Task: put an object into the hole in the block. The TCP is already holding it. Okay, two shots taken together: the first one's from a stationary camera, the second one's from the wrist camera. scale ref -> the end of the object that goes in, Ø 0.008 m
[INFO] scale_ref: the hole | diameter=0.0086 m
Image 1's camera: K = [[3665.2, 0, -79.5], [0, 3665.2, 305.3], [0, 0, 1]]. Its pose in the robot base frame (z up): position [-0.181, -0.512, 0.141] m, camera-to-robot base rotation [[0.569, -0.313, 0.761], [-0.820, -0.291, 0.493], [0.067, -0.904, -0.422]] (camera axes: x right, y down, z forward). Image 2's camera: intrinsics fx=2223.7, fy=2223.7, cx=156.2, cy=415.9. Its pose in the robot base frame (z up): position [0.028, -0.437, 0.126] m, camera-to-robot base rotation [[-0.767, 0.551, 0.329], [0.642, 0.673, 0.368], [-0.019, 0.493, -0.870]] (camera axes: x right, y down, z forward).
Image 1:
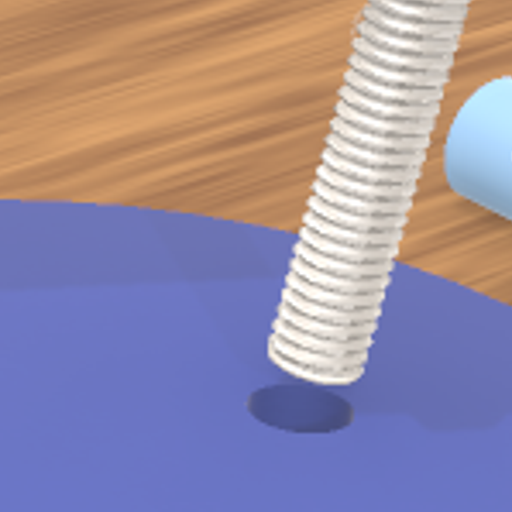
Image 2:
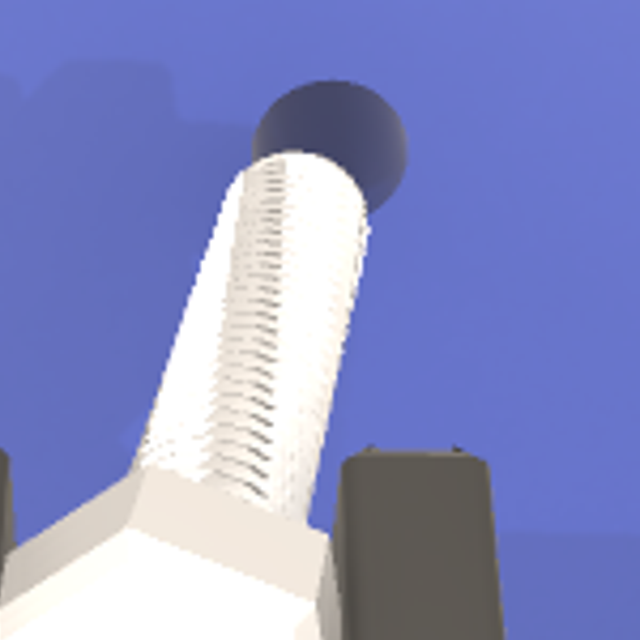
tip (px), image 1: (313, 363)
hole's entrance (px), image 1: (300, 408)
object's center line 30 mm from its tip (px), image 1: (413, 14)
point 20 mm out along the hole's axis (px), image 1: (329, 175)
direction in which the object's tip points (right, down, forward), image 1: [-0.21, 0.89, 0.40]
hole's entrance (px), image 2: (329, 154)
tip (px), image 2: (297, 216)
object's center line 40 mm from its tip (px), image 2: (182, 622)
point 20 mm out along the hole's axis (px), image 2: (350, 321)
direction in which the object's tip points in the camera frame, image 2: [0.17, -0.47, 0.87]
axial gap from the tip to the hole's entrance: 2.6 mm
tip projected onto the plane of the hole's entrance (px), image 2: (295, 197)
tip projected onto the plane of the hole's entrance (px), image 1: (309, 392)
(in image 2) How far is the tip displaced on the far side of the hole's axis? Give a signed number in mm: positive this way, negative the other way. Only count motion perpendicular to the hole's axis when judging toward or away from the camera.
2.3
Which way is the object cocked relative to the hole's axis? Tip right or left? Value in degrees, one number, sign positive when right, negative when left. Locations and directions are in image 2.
8
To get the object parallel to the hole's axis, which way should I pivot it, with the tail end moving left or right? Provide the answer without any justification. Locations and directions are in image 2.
right
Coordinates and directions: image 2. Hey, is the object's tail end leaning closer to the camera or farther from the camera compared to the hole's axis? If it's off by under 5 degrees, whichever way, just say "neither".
neither
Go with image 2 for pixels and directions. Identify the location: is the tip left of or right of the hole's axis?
left
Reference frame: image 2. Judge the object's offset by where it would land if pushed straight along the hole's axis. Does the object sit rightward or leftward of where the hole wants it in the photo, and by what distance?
Leftward, 2.1 mm
